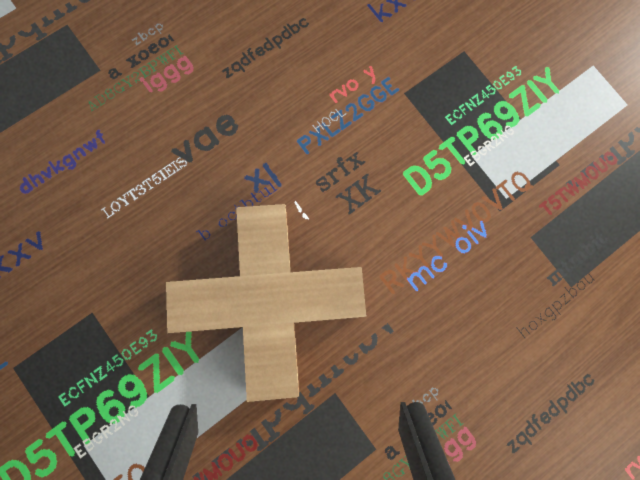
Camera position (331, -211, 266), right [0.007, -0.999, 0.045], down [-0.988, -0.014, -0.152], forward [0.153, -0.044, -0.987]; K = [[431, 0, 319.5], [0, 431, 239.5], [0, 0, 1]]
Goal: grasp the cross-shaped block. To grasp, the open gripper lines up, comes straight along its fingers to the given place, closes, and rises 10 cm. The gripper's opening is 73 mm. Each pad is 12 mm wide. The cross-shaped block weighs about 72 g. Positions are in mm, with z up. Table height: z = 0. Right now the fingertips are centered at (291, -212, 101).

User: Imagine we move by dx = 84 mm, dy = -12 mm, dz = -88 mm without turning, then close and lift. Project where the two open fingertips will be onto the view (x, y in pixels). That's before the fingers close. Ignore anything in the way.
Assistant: (260, 231) and (383, 232)

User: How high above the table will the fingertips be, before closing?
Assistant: 13 mm

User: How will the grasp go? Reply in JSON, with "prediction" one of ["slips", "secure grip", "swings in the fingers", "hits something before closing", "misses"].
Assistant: {"prediction": "hits something before closing"}

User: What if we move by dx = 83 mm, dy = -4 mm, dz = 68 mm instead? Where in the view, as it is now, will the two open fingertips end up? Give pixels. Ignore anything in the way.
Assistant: (163, 118) and (471, 124)
